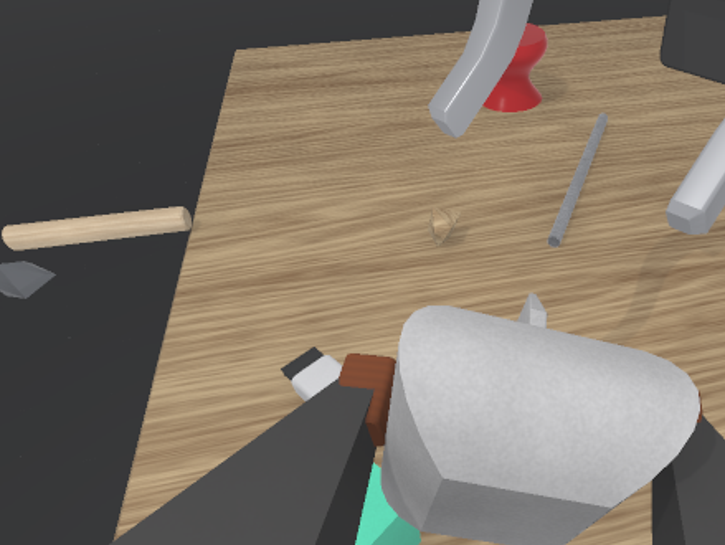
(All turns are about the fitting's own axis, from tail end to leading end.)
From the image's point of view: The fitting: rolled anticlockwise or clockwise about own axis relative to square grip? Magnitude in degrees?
clockwise, 12 deg

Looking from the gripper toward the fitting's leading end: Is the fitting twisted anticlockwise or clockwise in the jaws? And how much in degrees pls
clockwise, 12 deg

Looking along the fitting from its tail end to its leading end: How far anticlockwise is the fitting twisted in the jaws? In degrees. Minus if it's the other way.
-12

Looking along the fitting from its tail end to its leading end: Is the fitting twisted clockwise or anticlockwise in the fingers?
clockwise
